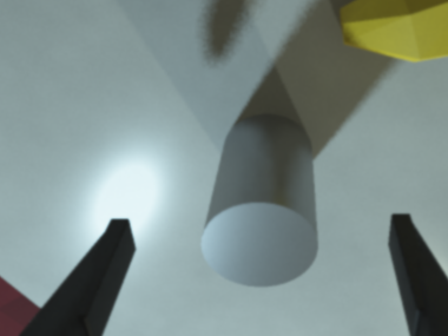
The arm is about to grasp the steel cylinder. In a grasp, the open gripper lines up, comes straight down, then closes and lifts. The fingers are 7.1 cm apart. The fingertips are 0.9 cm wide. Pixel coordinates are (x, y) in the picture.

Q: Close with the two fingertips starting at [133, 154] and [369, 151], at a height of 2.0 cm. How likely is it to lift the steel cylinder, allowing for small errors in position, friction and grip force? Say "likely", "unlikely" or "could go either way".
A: could go either way
